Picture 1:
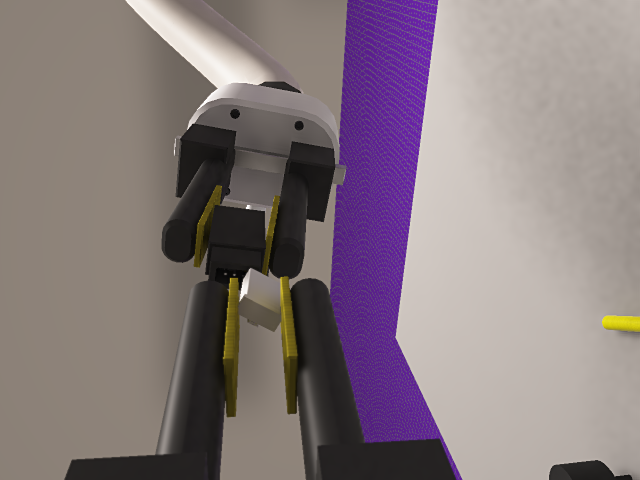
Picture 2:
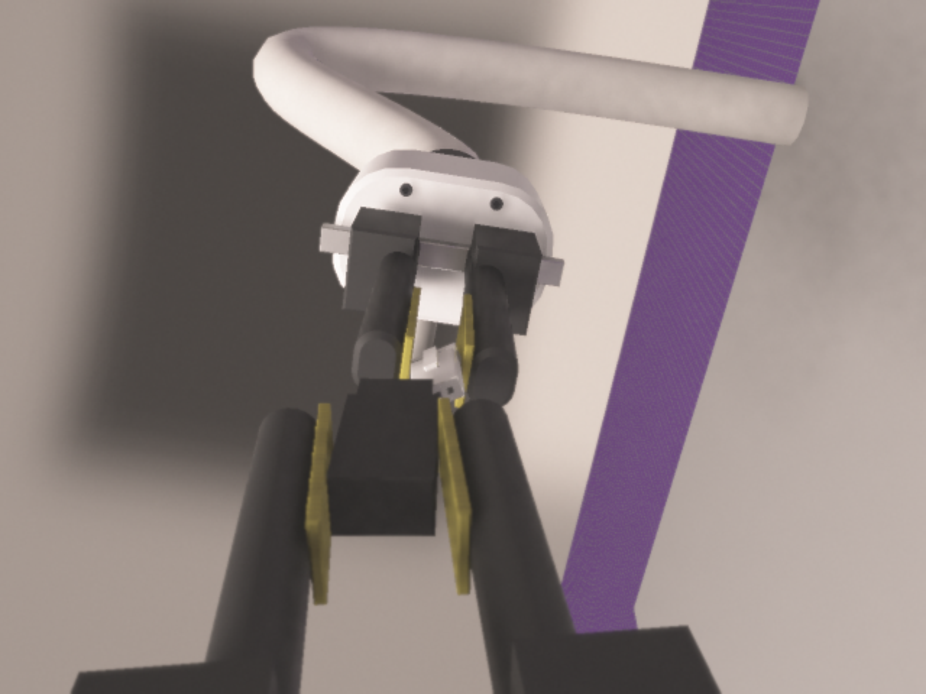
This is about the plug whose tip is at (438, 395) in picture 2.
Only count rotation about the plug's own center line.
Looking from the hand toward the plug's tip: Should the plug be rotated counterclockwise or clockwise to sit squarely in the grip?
Counterclockwise
